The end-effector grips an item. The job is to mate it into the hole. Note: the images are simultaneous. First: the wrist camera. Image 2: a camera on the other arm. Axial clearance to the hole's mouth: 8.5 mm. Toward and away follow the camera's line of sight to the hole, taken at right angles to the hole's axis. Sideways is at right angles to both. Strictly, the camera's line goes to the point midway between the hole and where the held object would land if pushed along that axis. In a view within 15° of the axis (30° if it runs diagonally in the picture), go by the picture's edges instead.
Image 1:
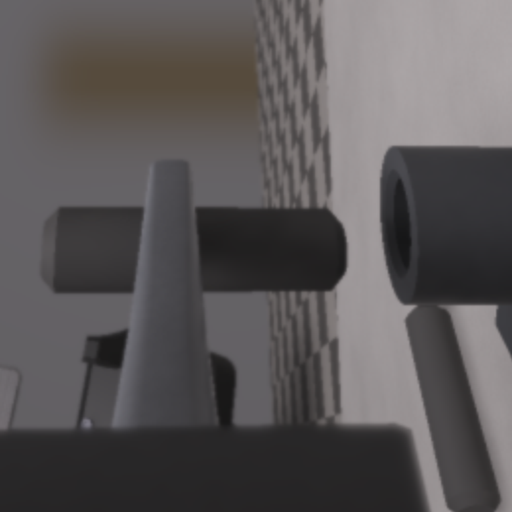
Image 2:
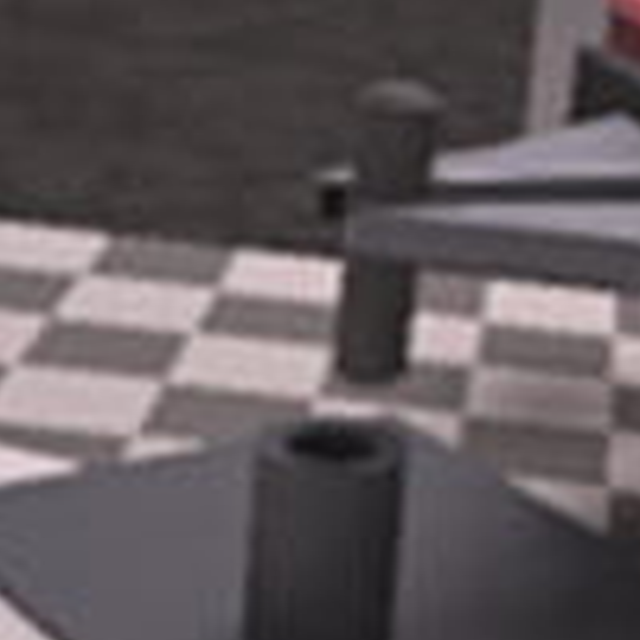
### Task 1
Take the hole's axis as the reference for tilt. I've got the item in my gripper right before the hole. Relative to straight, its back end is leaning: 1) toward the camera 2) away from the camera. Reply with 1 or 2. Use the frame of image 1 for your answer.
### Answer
1

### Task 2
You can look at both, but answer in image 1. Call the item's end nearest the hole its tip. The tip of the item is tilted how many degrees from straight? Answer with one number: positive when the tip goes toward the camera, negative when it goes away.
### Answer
-5°

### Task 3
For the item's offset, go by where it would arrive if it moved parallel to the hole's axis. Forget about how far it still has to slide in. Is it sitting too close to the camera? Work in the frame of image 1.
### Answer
Yes
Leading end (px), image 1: (340, 248)
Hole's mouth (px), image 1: (397, 222)
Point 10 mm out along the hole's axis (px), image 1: (324, 222)
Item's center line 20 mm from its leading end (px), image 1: (191, 248)
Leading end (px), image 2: (367, 380)
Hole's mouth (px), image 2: (332, 441)
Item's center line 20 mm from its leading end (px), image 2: (385, 233)
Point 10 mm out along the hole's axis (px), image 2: (338, 371)
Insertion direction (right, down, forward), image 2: [-0.13, 0.93, 0.33]
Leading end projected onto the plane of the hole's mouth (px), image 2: (362, 439)
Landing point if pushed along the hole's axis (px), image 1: (404, 248)

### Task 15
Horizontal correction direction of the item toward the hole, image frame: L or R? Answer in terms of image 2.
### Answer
L

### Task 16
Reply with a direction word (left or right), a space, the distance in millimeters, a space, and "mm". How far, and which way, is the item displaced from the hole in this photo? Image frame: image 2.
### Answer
right 4 mm
